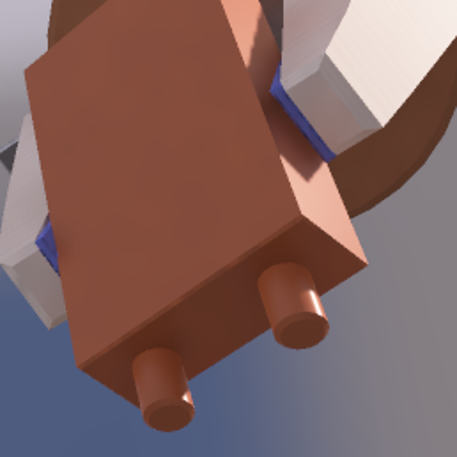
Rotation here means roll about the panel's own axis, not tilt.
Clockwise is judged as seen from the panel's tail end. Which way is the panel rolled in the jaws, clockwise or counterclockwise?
clockwise
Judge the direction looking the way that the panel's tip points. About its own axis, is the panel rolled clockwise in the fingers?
yes
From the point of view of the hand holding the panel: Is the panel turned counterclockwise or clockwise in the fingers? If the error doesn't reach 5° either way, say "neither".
clockwise
